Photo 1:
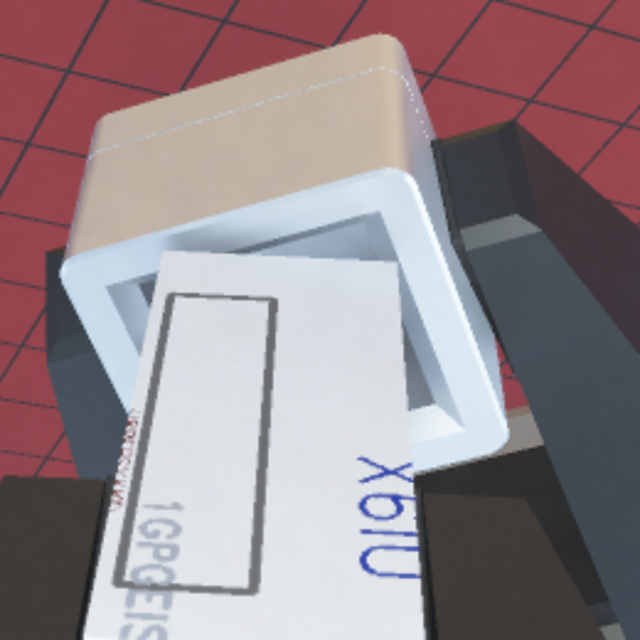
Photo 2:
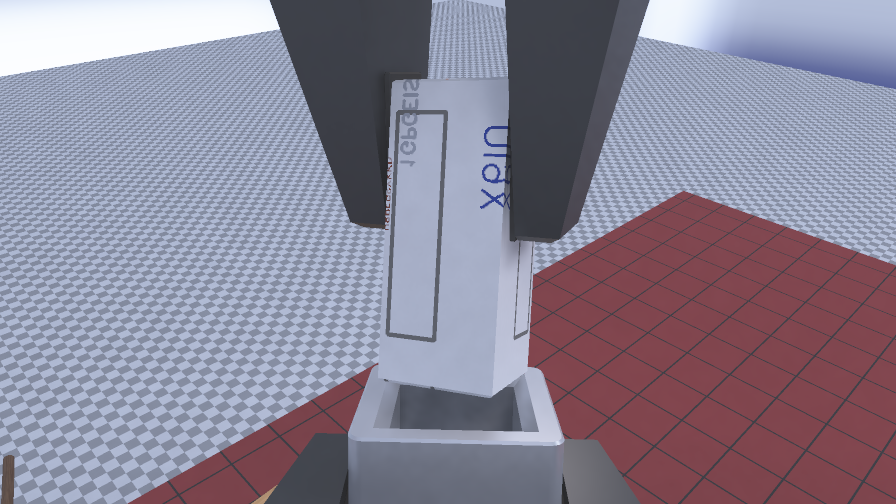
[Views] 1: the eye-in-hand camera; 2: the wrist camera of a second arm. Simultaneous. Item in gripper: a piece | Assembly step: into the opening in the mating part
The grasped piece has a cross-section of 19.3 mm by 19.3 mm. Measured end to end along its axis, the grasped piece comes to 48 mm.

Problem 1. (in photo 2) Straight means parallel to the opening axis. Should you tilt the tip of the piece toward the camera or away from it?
away

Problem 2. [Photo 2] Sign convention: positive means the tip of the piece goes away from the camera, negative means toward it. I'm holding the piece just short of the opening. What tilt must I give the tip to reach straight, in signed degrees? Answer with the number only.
7

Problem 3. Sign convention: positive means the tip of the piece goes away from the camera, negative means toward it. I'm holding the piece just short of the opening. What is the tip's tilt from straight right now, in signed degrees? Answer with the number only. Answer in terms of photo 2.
-7

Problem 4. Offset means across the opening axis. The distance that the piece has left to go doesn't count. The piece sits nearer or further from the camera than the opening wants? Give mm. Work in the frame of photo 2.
Further, 2.6 mm.

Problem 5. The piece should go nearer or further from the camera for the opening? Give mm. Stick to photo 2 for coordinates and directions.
Nearer, 2.6 mm.

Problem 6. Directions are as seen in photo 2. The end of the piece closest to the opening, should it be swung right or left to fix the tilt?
It should be swung right.

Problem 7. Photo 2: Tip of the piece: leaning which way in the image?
Left

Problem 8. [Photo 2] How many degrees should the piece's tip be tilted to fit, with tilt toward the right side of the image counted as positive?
2°
